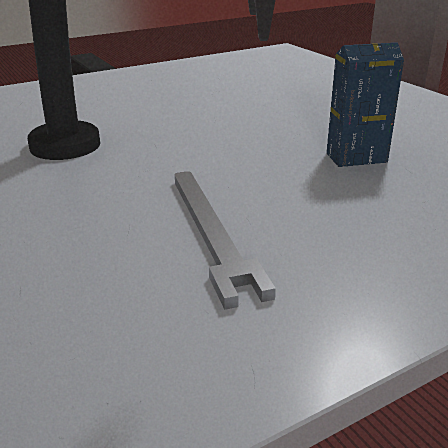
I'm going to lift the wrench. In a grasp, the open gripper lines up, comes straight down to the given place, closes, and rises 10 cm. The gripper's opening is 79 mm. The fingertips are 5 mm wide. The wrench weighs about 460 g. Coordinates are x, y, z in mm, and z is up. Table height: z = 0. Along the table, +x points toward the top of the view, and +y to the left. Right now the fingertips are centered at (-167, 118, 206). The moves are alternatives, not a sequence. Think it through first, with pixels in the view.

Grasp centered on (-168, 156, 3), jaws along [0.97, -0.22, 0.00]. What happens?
Open fingertips: (195, 304) and (218, 250)
Their height above the table: 3 mm
Way in: a finger hits the wrench at (216, 242).
Answer: A finger hits the wrench on the way in.

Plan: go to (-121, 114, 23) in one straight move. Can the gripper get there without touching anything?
Path of the gripper's tip: (257, 26) to (254, 226)
Height above the table: 206 mm to 23 mm
Nothing is in the way.
Answer: Yes

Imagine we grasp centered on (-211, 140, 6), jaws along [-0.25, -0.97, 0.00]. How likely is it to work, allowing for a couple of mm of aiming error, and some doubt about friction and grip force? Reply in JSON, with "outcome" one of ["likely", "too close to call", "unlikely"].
Open fingertips: (178, 296) and (275, 312)
Their height above the table: 6 mm
Way in: clear.
The fingers overlap it by 6 mm from their tips.
They only catch its edge, so the first finger pushes it aside.
Answer: {"outcome": "unlikely"}

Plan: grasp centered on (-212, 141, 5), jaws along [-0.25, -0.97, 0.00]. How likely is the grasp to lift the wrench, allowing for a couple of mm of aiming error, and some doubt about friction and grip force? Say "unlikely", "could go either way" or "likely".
Open fingertips: (177, 298) and (274, 314)
Their height above the table: 5 mm
Way in: clear.
The fingers overlap it by 6 mm from their tips.
They meet a corner or a slope.
That's too steep for friction to hold.
Answer: unlikely

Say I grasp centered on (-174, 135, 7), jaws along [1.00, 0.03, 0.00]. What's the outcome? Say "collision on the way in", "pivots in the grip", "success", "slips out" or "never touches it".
Open fingertips: (230, 249) and (234, 305)
Their height above the table: 7 mm
Way in: a finger hits the wrench at (228, 245).
Answer: collision on the way in
